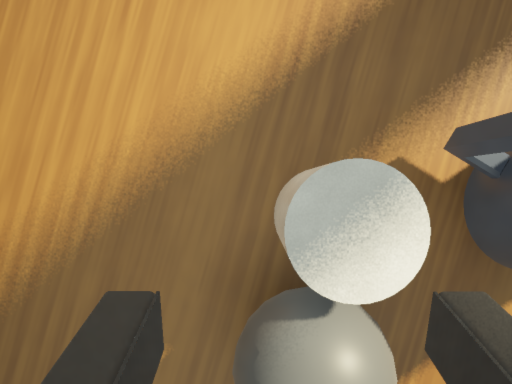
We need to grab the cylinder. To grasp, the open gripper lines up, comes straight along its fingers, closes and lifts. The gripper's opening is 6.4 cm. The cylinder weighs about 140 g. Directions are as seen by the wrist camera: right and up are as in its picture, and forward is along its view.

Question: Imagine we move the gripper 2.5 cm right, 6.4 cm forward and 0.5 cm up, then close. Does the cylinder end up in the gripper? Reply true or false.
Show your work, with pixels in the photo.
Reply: Open fingertips: (263, 255) and (418, 256)
Their height above the table: 5.0 cm
Way in: clear.
The fingers overlap it by 2.3 cm from their tips.
Width at the pads: 5.0 cm
Once gripped, the pads press on it about 15° from head-on.
Weight: about 140 g
Center of mass: (336, 222)
The pads can hold that.
Answer: true

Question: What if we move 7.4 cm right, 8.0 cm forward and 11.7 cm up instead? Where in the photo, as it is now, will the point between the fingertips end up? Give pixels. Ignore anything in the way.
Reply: (440, 2)

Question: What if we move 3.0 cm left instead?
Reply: (169, 320)

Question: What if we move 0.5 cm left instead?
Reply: (273, 320)

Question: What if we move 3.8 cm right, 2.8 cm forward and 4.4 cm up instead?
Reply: (406, 149)

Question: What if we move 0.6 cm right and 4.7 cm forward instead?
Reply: (297, 277)

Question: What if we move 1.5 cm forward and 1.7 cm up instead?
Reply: (290, 241)

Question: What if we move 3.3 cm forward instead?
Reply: (285, 286)

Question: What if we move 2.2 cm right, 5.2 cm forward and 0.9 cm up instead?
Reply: (338, 250)
